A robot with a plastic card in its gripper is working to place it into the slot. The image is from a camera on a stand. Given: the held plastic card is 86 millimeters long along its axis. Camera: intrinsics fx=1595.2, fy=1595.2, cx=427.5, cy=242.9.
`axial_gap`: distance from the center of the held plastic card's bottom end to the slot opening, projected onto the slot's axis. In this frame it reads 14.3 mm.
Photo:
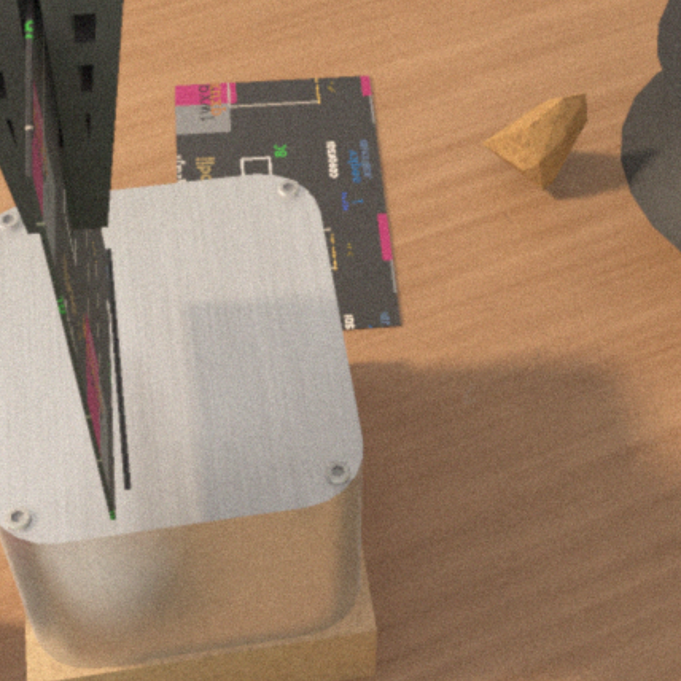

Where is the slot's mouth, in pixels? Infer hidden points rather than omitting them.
[117, 362]
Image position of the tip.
[109, 383]
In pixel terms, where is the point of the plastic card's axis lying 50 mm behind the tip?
[68, 197]
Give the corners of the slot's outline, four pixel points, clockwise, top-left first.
[105, 253], [111, 252], [131, 484], [123, 485]
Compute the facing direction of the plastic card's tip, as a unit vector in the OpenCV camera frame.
[-0.03, 0.62, 0.78]
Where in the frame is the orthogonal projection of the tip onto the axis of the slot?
[108, 318]
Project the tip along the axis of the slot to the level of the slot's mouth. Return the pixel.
[118, 426]
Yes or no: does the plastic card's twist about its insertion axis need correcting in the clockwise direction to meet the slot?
No
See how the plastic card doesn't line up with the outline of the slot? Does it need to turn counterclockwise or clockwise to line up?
counterclockwise
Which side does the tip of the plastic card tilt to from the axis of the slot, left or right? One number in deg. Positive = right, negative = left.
0
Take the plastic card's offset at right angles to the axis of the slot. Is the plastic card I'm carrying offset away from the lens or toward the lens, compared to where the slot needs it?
It's offset toward the lens.
